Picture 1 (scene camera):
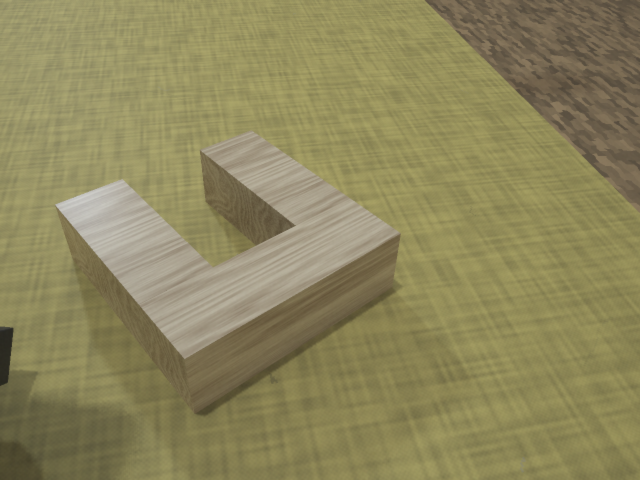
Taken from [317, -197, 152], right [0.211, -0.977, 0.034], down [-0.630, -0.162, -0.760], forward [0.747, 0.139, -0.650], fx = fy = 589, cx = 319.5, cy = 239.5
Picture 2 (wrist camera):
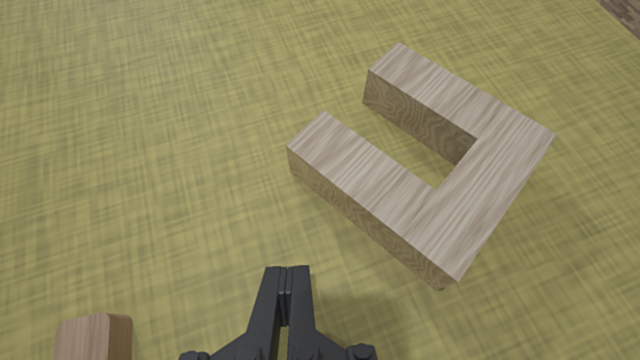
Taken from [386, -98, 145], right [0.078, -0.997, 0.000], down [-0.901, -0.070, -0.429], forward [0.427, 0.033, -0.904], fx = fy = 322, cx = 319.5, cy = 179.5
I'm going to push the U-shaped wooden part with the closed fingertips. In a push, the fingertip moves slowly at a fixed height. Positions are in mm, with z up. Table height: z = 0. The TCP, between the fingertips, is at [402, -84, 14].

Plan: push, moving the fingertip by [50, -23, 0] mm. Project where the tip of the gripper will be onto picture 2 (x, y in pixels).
[352, 172]

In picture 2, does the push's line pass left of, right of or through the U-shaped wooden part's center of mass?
Left of it

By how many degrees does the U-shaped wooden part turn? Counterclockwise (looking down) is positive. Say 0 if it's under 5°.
-14
